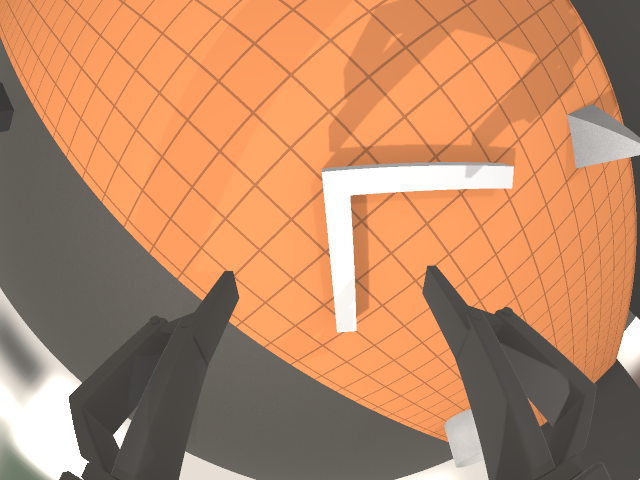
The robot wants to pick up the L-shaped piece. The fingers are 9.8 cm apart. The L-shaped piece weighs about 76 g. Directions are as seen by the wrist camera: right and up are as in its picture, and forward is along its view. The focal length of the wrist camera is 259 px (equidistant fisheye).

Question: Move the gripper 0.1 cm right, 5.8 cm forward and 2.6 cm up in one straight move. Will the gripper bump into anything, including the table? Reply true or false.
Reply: false
